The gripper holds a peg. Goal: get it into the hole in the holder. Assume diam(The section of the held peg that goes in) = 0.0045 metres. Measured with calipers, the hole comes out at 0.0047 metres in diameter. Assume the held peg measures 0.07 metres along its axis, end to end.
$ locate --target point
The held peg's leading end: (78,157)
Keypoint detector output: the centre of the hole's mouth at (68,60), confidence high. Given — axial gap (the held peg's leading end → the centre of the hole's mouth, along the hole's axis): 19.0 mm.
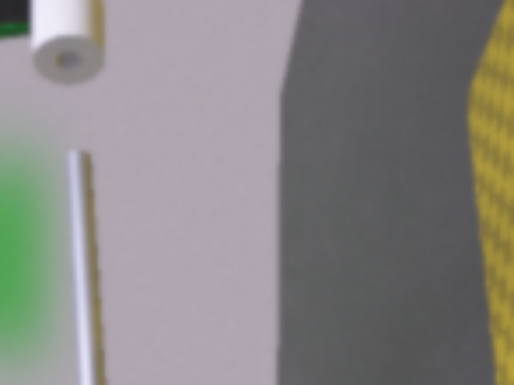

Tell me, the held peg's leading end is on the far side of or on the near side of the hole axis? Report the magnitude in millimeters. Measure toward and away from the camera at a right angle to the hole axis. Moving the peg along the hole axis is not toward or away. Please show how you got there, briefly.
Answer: Tip at (78,157), hole at (68,60)
Gap along the axis ≈ 19.0 mm
Pushed straight in, it lands at (77,72)
Its miss has a component of 12.1 px to the far side
Scale that way ≈ 3.83 px/mm
Offset = 12.1 / 3.83 = 3.2 mm
=> 3.2 mm to the far side

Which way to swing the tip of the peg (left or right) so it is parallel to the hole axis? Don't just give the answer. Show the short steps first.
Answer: Tip at (78,157)
30 mm back along its center line: (88,318)
If it were straight, that would be at (79,311)
The difference has a component of 8.4 px right
At about 6.26 px/mm, that's 8.4 / 6.26 = 1.3 mm
Its tail end leans asin(1.3 / 30) = 2° that way, so its tip points left
=> right

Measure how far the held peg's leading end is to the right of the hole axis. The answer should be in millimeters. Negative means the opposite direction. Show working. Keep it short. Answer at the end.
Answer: Tip at (78,157), hole at (68,60)
Gap along the axis ≈ 19.0 mm
Pushed straight in, it lands at (77,72)
Its miss has a component of 8.8 px right
Scale that way ≈ 5.53 px/mm
Offset = 8.8 / 5.53 = 1.6 mm
=> 1.6

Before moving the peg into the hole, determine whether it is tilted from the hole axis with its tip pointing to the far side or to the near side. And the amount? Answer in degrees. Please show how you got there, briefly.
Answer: If it were straight, the peg would be seen about 53° from end-on
It's seen about 59° from end-on
Its tail end leans 59 - 53 = 6° to the far side, so its tip points to the near side
=> 6 deg to the near side
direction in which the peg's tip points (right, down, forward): [-0.06, -0.93, 0.37]
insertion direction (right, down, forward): [-0.01, -0.89, 0.46]
